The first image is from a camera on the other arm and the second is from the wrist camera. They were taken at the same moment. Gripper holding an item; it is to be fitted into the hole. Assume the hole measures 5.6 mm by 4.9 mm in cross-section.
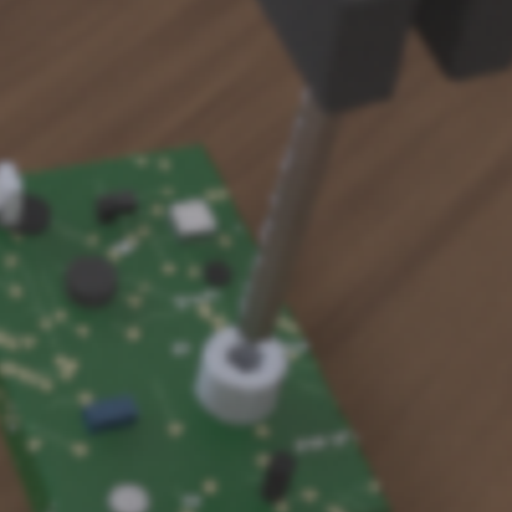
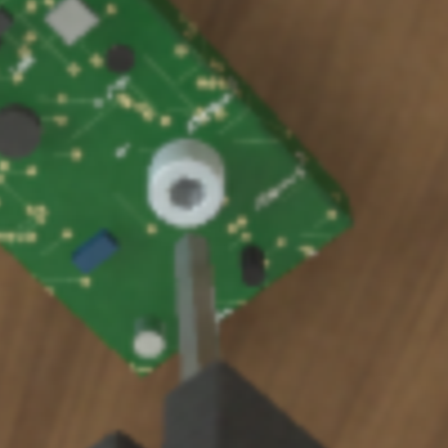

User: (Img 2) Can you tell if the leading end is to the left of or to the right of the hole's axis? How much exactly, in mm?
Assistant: Right, 0.6 mm

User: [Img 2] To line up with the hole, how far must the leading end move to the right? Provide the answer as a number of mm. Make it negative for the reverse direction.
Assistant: -0.6

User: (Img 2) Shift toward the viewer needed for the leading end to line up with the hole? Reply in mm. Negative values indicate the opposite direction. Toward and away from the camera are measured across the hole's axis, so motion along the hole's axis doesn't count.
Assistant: 3.7

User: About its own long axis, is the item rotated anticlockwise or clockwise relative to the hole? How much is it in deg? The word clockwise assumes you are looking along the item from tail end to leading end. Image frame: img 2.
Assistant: Unclear from this view: probably between 20 deg clockwise and 12 deg anticlockwise. I'd look again from closer, or from another side.

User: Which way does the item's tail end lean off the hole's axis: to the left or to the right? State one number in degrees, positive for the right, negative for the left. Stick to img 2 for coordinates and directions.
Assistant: 2
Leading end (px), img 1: [253, 332]
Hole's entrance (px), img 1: [246, 356]
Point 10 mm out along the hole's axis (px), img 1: [259, 307]
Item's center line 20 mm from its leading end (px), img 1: [288, 222]
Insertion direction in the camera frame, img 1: [-0.10, 0.69, 0.72]
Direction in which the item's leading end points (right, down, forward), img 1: [-0.13, 0.70, 0.70]
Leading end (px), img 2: [192, 248]
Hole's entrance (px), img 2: [187, 194]
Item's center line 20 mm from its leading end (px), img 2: [198, 319]
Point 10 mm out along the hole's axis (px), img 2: [187, 227]
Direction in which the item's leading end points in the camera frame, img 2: [-0.05, -0.61, 0.79]
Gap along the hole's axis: 9.2 mm
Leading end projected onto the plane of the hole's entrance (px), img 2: [191, 217]
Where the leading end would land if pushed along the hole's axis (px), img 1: [241, 378]

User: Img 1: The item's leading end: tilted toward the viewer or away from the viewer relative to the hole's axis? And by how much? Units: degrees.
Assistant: Toward, 1 deg
